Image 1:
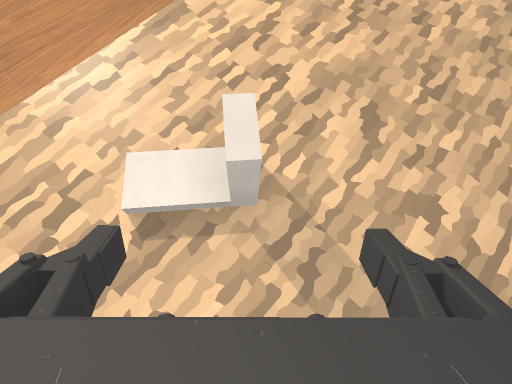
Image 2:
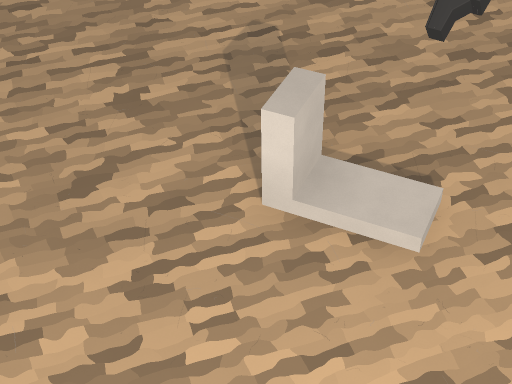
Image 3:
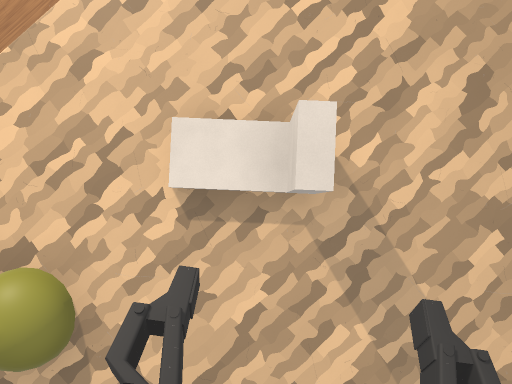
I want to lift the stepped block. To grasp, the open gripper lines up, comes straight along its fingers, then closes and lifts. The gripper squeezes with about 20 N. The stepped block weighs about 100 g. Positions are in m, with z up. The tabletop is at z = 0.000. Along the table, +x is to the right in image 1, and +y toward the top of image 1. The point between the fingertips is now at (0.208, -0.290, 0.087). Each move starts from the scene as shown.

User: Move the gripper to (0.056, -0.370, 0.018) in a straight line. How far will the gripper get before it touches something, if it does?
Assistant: About 0.128 m

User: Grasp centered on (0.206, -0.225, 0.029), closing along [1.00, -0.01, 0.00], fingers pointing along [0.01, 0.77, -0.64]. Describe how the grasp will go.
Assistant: It's held firmly, and lifts cleanly.

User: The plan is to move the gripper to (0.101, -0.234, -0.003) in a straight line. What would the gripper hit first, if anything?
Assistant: The stepped block

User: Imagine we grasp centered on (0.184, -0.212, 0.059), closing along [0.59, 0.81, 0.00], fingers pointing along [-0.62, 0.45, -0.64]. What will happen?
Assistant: It's held firmly, and lifts cleanly.

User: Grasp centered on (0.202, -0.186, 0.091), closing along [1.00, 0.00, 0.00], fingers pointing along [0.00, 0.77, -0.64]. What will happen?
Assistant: The fingers miss it, and close on air.

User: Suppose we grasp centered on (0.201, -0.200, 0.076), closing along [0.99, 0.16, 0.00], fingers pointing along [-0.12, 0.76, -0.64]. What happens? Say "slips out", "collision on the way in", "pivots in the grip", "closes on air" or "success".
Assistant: success

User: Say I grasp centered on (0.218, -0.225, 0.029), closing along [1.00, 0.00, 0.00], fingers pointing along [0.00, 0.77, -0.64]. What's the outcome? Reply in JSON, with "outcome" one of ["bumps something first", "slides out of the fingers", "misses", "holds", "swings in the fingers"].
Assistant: {"outcome": "holds"}

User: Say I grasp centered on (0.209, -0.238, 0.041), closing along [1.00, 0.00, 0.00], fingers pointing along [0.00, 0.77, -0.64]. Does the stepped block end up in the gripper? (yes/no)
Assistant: yes

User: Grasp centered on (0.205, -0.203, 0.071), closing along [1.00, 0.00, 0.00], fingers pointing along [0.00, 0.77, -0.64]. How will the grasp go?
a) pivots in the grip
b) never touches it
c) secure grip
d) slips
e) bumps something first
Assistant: c

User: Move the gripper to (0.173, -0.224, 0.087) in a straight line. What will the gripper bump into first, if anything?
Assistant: Nothing

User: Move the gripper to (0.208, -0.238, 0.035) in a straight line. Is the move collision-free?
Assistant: Yes.

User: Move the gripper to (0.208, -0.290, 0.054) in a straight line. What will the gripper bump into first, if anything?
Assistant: Nothing
